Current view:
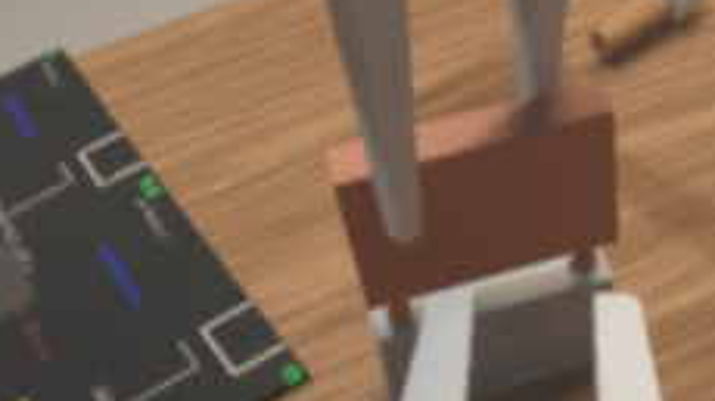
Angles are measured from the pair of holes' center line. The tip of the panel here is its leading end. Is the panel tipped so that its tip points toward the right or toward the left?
Its tip points toward the right.
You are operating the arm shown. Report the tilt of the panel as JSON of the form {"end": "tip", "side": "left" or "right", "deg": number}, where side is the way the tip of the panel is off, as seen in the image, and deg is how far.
{"end": "tip", "side": "right", "deg": 3}
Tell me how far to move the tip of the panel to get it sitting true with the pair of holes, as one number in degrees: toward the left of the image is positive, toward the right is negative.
3°
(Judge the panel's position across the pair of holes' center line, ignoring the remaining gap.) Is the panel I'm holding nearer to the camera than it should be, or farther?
It's nearer than it should be.
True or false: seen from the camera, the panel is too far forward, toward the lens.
True
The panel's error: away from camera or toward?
Toward the camera.
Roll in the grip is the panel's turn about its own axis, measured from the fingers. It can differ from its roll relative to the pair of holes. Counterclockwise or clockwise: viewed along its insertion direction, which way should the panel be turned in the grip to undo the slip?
It should be turned counterclockwise in the grip.
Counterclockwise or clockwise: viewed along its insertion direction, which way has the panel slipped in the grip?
It has slipped clockwise in the grip.
